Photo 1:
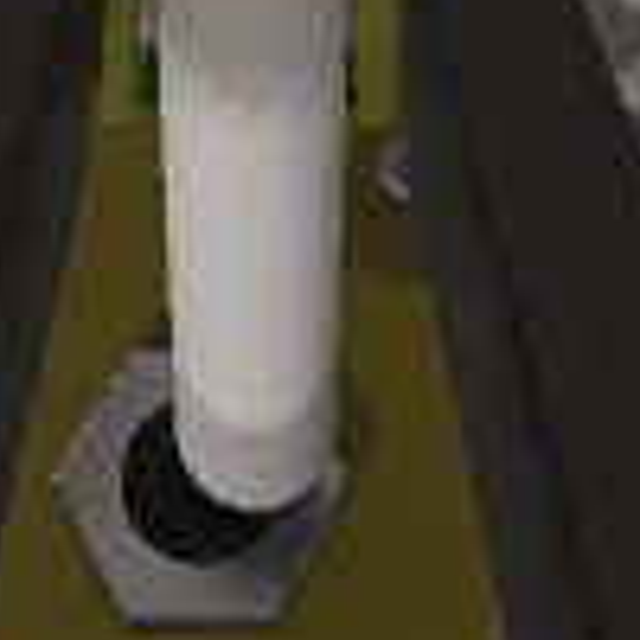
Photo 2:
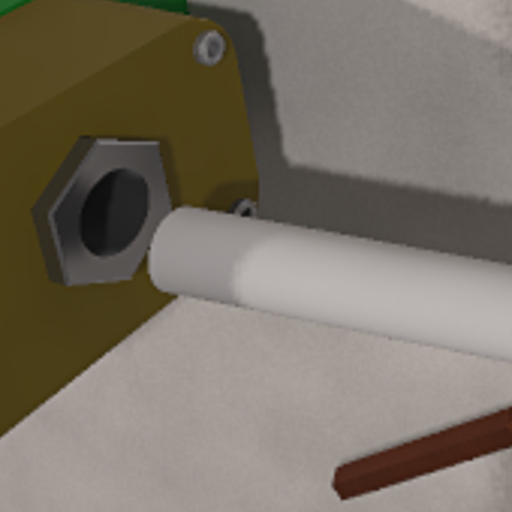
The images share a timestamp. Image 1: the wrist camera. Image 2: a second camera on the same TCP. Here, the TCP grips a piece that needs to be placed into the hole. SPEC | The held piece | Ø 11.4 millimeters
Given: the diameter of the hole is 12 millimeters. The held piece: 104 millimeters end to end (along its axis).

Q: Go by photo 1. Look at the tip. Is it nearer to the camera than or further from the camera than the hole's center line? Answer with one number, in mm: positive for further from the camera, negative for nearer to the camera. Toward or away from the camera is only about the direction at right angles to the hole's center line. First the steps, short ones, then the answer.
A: Photo 1: tip at [255, 426], hole at [201, 478]
Photo 2: tip at [178, 249], hole at [115, 212]
Let g be the gap along the axis, d the offset away from photo 1's camera, and s the offset to the right in photo 1
s ≈ 4.0 mm
In photo 1 it looks 3.2 mm out along the axis: 0.3 g + 0.95 d - 0.02 s = 3.2
In photo 2 it looks 9.0 mm out along the axis: 0.74 g + 0.49 d + 0.46 s = 9.0
Solving: g = 9.3 mm, d = 0.5 mm
Answer: 0.5
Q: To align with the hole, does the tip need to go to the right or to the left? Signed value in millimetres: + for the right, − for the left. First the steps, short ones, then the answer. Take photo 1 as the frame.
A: Tip at [255, 426], hole at [201, 478]
Gap along the axis ≈ 9.3 mm
Pushed straight in, it lands at [254, 470]
Its miss has a component of 53.7 px to the right
Scale that way ≈ 13.51 px/mm
Offset = 53.7 / 13.51 = 4.0 mm
Answer: -4.0
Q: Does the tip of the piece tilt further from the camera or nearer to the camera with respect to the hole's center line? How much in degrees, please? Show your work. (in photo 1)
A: If it were straight, the piece would be seen about 18° from end-on
It's seen about 23° from end-on
Its tail end leans 23 - 18 = 5° further from the camera, so its tip points nearer to the camera
Answer: nearer, 5°
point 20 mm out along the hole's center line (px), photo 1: [199, 381]
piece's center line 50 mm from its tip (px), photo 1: [252, 79]
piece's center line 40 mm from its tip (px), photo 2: [445, 300]
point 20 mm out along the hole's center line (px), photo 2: [234, 243]
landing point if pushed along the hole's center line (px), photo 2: [124, 234]
